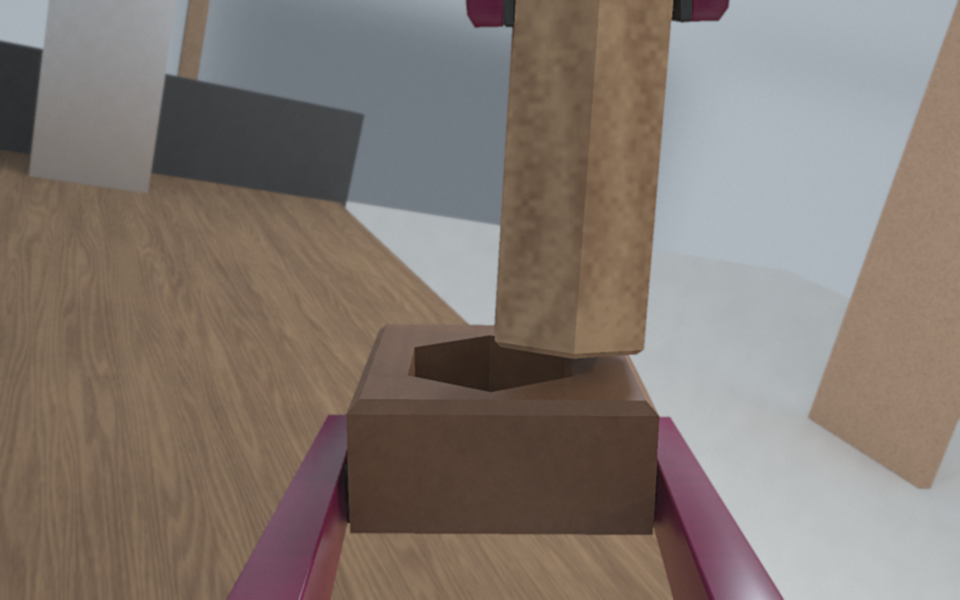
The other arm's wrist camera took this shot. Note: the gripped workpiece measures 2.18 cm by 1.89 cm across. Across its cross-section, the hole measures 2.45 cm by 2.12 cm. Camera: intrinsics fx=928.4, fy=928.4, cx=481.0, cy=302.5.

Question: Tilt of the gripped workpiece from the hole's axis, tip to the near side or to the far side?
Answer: Near side
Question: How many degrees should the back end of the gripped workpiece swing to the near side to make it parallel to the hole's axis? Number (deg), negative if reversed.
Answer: 7
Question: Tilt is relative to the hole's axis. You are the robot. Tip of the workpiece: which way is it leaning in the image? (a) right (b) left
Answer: b
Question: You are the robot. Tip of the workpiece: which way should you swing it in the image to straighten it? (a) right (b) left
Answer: a
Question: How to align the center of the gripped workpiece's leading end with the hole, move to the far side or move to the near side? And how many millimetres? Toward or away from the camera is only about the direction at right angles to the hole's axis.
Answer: 0.2 mm to the far side
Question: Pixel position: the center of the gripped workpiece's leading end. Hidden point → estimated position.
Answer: x=565, y=343
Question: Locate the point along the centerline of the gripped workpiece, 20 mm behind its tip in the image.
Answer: x=576, y=192
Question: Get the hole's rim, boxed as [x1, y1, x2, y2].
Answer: [408, 336, 572, 390]
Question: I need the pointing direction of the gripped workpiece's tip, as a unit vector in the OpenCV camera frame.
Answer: [-0.06, 0.99, 0.14]
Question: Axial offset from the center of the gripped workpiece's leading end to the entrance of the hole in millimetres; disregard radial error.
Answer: 2.7 mm
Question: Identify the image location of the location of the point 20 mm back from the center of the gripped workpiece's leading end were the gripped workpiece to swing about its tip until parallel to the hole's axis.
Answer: x=569, y=193
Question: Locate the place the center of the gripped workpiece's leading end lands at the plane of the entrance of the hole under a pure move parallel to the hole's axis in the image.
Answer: x=564, y=363
